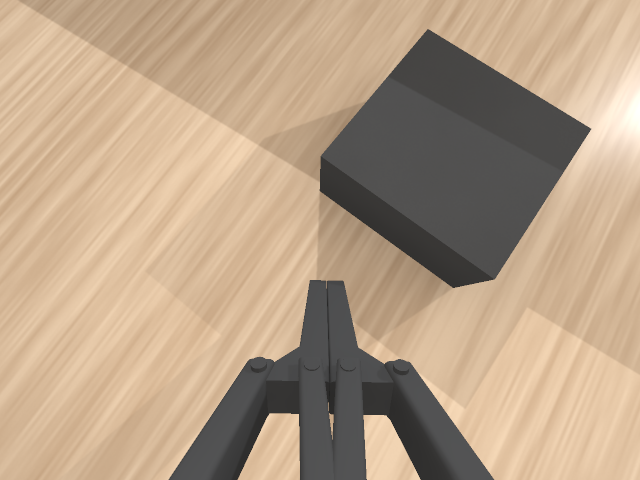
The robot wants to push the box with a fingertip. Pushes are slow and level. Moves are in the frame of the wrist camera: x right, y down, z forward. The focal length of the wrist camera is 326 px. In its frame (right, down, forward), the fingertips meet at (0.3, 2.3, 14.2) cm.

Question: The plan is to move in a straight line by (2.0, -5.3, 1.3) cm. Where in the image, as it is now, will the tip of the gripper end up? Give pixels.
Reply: (367, 176)

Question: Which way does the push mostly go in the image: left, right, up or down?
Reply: up

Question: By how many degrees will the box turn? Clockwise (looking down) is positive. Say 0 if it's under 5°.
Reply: 17

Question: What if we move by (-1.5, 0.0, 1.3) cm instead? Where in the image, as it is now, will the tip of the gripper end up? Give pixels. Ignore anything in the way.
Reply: (293, 288)

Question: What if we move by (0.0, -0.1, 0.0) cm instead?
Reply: (327, 291)

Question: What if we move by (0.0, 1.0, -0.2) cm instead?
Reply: (327, 317)
